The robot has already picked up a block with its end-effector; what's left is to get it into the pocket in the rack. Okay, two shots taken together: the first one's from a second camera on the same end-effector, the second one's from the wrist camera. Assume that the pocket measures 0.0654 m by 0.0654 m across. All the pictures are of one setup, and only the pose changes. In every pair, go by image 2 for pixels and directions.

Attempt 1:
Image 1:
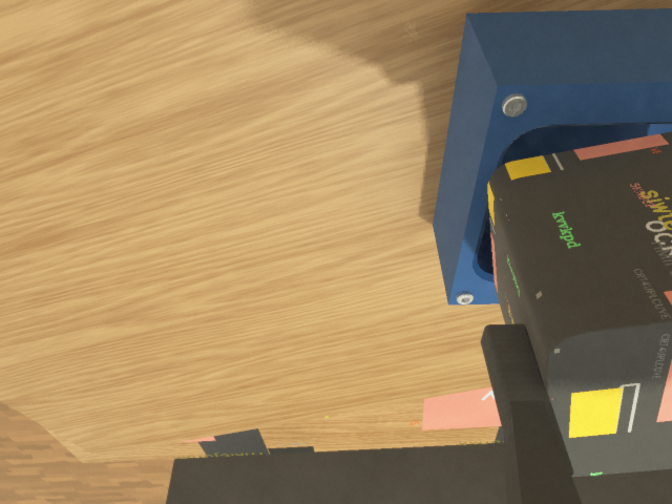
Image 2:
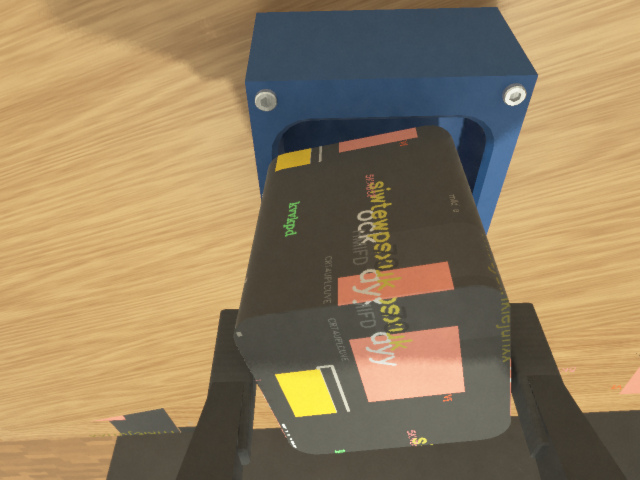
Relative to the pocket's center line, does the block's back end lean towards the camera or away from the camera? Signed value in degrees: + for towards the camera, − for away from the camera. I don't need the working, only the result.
8
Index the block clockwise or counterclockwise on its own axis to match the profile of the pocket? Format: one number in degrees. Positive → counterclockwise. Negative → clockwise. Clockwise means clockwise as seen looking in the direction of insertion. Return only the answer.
-13
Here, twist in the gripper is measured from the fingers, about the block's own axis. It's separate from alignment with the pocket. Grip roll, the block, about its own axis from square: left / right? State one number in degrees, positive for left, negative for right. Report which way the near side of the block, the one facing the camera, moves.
13
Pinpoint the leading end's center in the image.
(370, 215)
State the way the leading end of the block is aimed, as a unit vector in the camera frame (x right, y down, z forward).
[0.03, -0.64, 0.77]
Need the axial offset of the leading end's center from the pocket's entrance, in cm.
0.4 cm

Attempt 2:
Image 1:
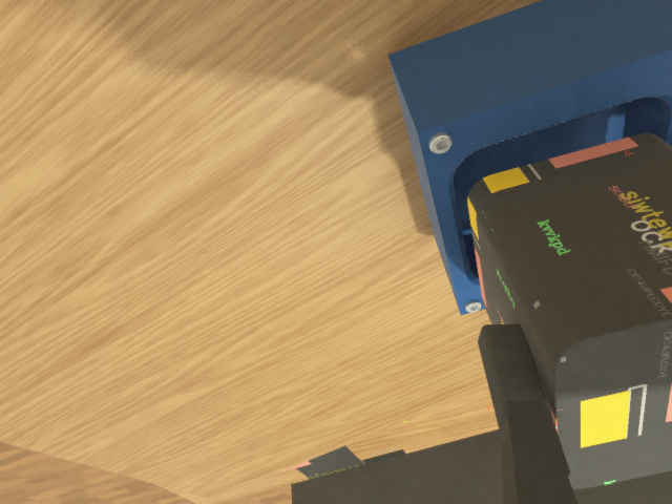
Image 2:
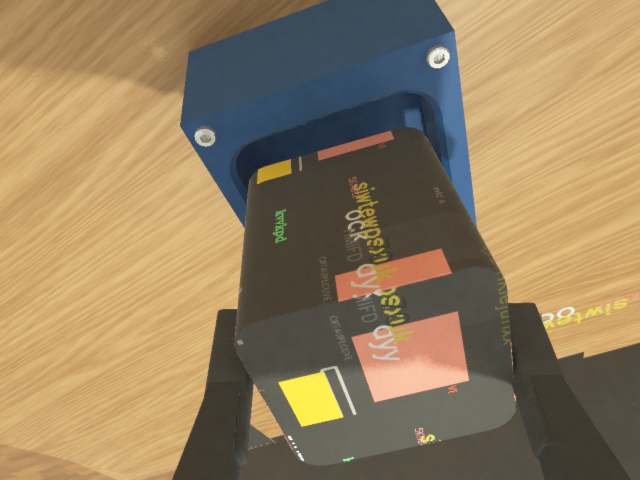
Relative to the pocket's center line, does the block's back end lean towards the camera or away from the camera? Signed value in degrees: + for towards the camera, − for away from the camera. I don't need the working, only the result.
11
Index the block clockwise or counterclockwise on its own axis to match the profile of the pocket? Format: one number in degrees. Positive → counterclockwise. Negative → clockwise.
3
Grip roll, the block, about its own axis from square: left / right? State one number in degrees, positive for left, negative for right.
15
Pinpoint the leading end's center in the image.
(353, 222)
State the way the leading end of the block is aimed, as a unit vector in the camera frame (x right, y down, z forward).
[-0.07, -0.59, 0.80]
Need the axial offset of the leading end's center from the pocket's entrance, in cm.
0.8 cm

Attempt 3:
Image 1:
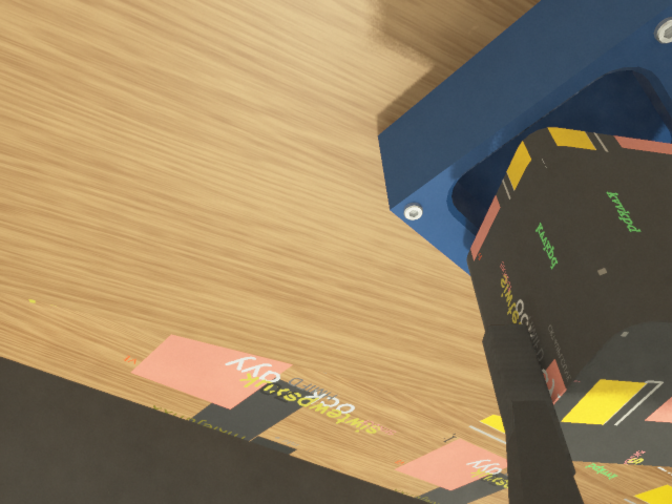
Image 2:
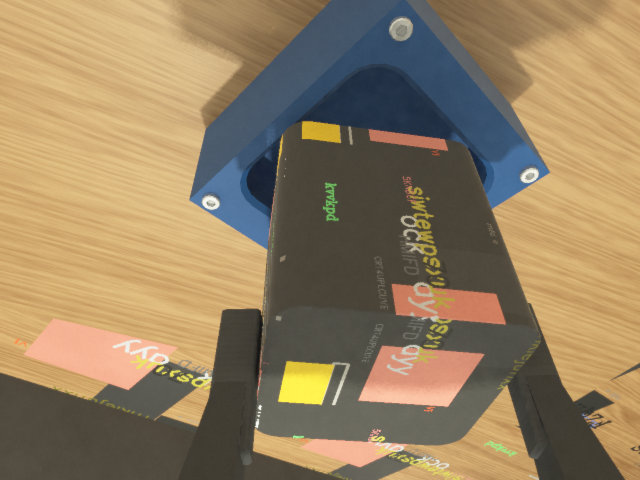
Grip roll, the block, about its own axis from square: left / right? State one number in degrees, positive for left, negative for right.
-10
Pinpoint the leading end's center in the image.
(361, 205)
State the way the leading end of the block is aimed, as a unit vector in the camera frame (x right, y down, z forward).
[-0.01, -0.70, 0.71]
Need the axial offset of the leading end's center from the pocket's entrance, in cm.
0.8 cm

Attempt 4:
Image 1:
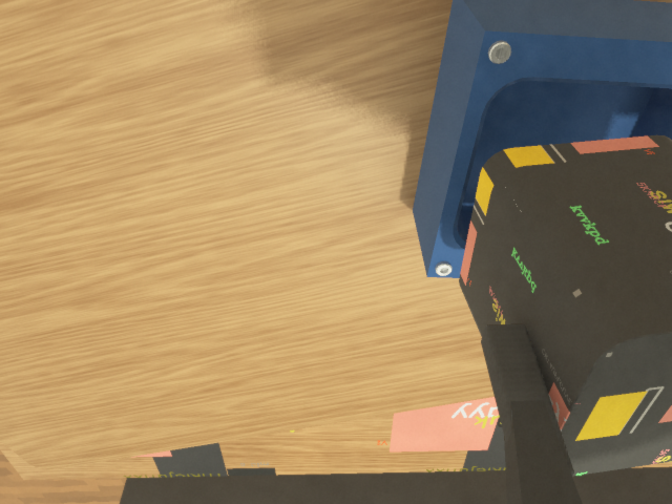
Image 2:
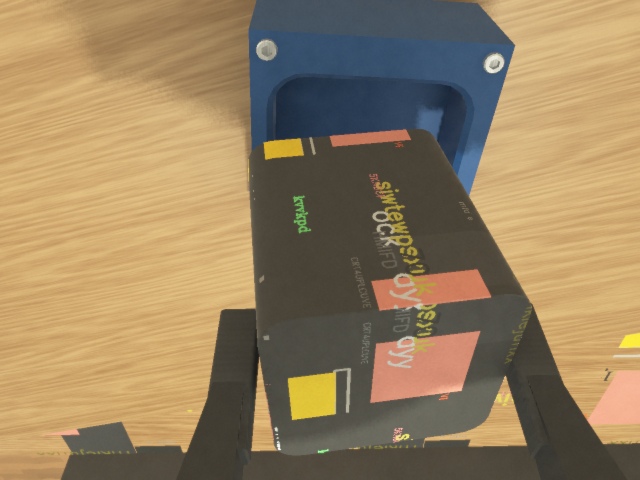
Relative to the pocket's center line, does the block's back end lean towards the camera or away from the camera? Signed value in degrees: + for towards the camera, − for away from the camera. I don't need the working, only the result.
-3
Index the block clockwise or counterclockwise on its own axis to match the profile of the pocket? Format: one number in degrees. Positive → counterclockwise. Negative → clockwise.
-5
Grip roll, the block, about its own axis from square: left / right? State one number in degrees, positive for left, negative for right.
0
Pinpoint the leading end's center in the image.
(342, 211)
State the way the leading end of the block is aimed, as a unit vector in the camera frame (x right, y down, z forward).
[-0.13, -0.67, 0.73]
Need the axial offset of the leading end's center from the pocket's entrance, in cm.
1.9 cm

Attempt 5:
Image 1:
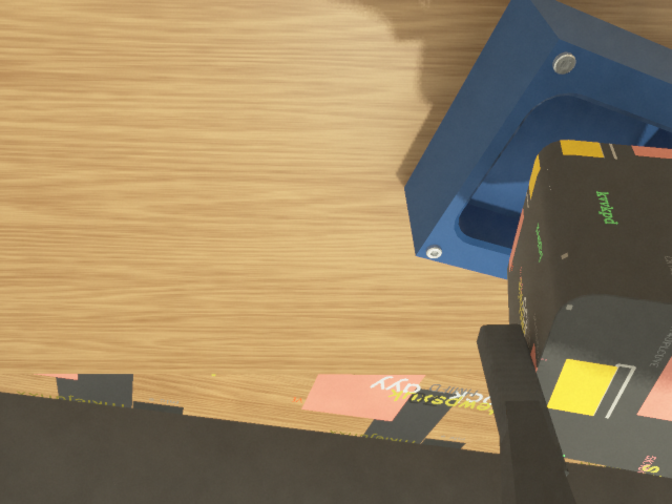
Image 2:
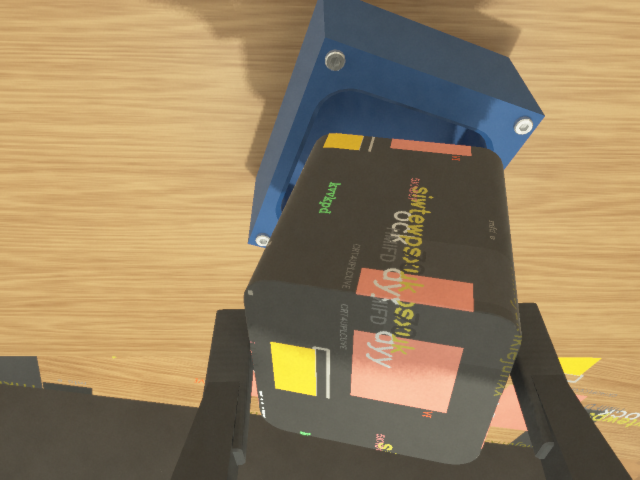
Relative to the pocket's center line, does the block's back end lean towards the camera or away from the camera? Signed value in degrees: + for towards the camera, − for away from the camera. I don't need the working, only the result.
8
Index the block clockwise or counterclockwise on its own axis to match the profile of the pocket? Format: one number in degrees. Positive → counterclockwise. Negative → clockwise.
-21
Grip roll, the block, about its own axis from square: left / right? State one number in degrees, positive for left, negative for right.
-1
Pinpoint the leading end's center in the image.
(398, 217)
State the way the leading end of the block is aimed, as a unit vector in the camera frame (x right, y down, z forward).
[0.22, -0.62, 0.75]
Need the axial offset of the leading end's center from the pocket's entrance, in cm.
2.6 cm

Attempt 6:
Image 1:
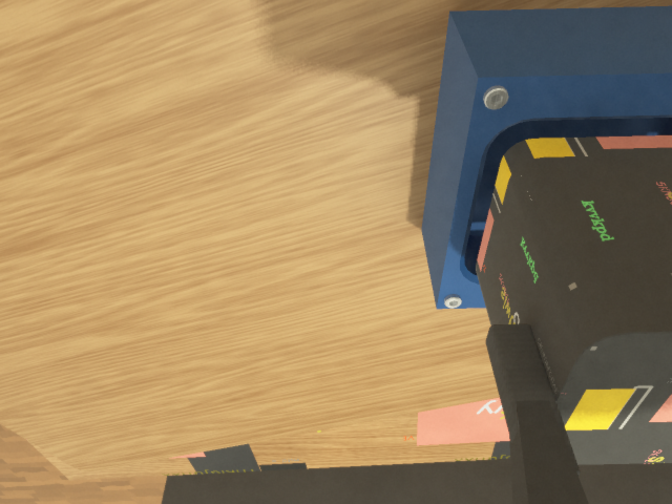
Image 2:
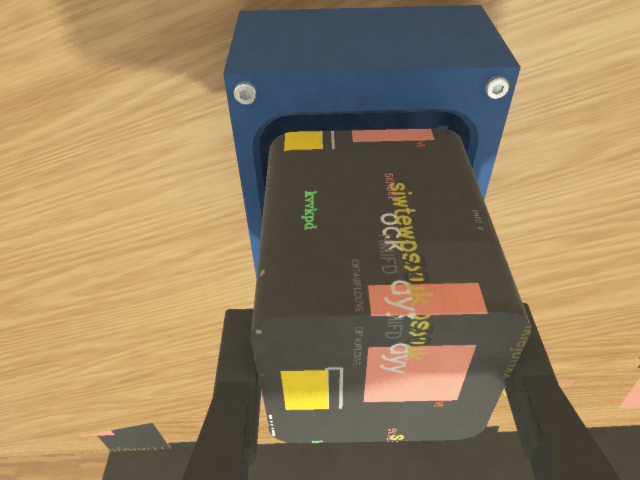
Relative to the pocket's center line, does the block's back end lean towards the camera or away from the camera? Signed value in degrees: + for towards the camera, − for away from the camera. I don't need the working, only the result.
0
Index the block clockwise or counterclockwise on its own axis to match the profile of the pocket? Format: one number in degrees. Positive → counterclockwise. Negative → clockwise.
0
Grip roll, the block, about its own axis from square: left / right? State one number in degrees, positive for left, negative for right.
0
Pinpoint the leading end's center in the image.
(362, 205)
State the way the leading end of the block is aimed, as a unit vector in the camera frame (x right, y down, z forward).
[-0.01, -0.70, 0.71]
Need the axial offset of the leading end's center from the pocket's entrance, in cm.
0.2 cm
